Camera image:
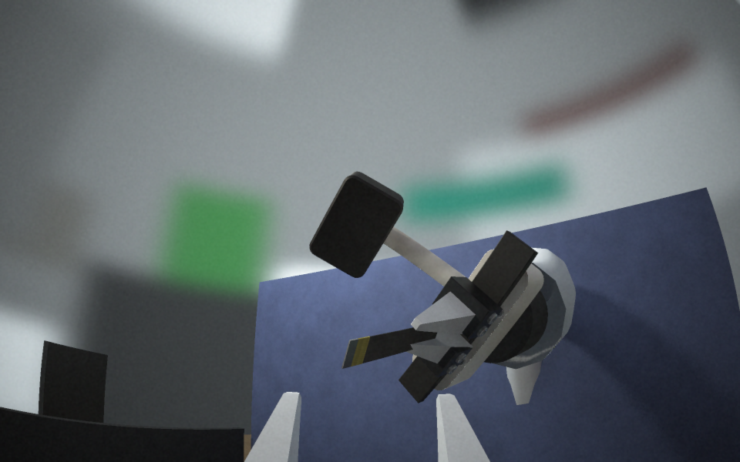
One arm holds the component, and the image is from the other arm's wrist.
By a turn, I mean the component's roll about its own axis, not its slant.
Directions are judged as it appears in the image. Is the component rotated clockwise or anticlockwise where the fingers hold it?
anticlockwise
